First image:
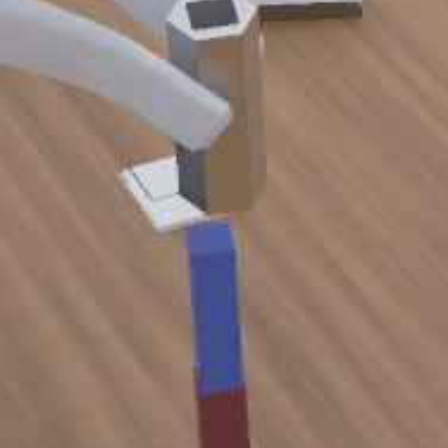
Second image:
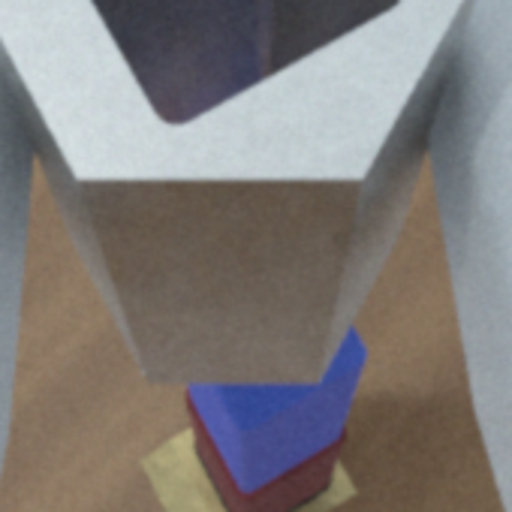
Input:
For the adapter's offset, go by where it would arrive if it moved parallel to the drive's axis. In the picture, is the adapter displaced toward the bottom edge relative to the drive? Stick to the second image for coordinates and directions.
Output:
No
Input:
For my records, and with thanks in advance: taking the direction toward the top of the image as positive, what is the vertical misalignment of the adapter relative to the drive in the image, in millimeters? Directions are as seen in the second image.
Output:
+3.0 mm
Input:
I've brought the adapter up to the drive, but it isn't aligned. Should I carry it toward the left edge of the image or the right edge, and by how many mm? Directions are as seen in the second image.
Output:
The right edge, 2.1 mm
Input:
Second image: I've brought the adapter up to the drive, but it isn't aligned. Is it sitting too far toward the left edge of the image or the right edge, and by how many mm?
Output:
The left edge, 2.1 mm
